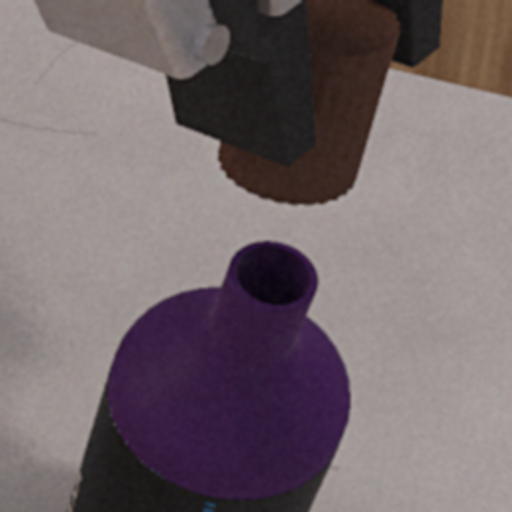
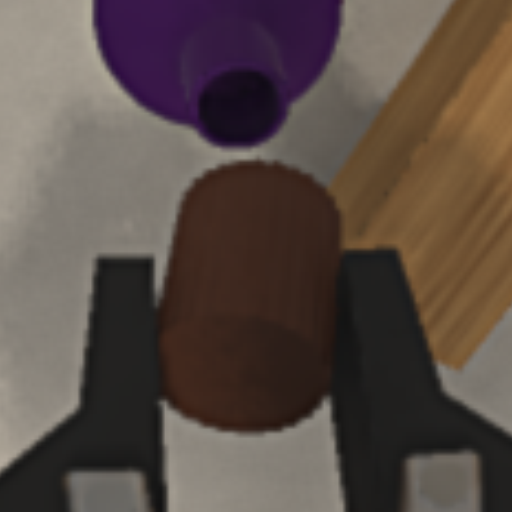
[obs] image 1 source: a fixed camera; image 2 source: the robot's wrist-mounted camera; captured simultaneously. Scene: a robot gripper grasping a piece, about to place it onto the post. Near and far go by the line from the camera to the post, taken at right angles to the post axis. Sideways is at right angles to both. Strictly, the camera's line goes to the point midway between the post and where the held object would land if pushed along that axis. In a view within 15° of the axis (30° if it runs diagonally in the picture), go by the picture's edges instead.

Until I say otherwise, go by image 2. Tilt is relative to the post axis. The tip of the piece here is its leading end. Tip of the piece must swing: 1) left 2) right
1
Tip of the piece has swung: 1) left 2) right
2
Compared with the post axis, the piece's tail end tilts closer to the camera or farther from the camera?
farther
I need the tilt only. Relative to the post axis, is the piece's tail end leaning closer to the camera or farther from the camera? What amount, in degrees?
farther, 7.7°
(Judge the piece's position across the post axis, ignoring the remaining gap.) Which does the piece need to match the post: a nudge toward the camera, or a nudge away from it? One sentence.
It needs a nudge toward the camera.
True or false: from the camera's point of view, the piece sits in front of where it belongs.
False
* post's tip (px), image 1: (273, 275)
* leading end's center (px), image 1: (286, 165)
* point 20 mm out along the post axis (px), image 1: (309, 181)
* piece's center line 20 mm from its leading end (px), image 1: (322, 31)
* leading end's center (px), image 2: (260, 222)
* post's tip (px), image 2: (239, 106)
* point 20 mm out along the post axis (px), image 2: (258, 193)
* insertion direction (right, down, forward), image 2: [-0.09, -0.45, 0.89]
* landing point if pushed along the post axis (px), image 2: (240, 132)
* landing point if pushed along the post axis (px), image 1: (252, 260)
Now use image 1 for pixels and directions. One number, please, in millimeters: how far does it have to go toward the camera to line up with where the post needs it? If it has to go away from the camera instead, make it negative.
+1.3 mm
